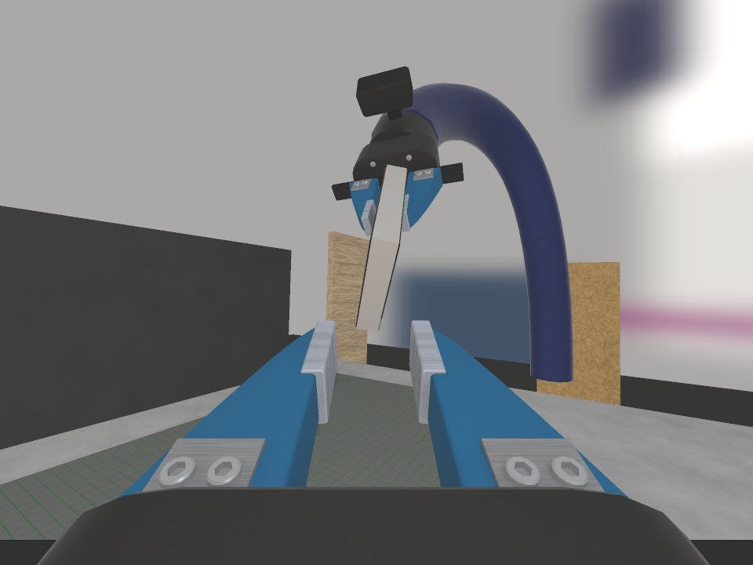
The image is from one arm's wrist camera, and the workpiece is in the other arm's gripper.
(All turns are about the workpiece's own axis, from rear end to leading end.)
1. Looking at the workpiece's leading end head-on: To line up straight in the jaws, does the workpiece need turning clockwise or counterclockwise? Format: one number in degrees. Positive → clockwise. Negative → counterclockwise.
-23
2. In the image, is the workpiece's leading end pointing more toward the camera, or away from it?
Toward
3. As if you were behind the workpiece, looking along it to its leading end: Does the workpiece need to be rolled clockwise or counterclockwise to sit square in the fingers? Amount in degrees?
23° clockwise
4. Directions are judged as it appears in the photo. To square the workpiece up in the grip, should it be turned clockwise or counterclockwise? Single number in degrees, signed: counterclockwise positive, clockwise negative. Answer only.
23
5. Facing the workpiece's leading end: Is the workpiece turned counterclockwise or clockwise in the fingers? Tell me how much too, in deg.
23° clockwise
